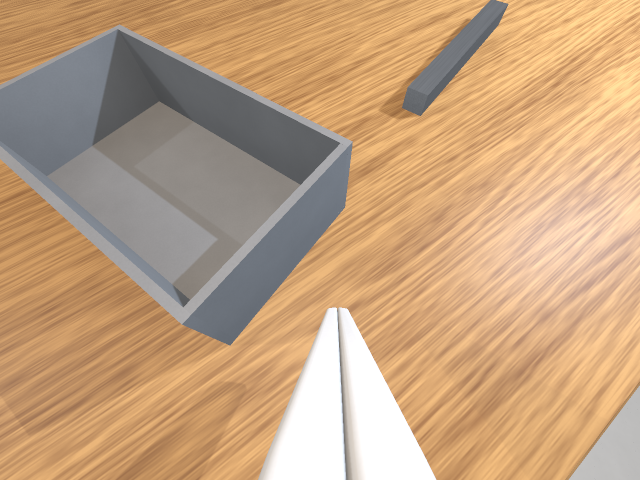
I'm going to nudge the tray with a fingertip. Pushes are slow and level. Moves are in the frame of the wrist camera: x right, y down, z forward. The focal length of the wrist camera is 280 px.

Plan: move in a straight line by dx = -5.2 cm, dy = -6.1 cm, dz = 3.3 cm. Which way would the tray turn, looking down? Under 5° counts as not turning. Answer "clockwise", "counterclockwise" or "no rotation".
counterclockwise

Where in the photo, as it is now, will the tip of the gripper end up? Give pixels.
(230, 177)

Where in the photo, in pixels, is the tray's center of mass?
(173, 173)

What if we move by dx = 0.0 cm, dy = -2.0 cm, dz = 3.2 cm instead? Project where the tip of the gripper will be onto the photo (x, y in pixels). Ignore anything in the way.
(333, 258)

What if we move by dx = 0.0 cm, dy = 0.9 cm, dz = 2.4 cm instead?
(334, 320)
